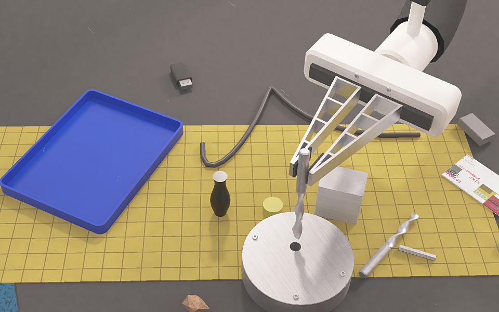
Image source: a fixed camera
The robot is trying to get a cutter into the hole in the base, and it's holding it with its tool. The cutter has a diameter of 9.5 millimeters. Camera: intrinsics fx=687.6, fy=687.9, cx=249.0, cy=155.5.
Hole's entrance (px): (295, 246)
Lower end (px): (296, 236)
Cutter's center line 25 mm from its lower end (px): (298, 215)
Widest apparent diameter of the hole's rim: 11 px
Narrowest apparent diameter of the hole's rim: 9 px
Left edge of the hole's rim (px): (289, 245)
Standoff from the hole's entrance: 10.5 mm
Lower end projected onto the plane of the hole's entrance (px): (295, 242)
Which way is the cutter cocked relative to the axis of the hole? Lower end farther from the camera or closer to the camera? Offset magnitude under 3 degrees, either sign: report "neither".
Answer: Closer
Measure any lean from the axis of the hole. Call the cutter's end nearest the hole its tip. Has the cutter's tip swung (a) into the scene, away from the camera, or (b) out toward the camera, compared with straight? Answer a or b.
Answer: b
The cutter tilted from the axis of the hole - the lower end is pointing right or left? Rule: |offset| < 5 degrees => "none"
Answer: none
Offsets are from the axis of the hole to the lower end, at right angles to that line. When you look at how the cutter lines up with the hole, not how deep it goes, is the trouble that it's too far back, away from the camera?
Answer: Yes
